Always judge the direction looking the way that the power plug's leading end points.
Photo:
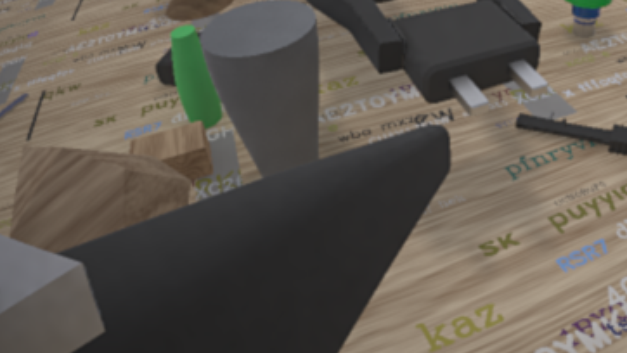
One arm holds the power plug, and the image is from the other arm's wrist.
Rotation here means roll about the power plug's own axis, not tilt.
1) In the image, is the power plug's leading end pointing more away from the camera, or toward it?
Toward
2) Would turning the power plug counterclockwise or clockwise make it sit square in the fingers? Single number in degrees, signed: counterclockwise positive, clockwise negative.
6
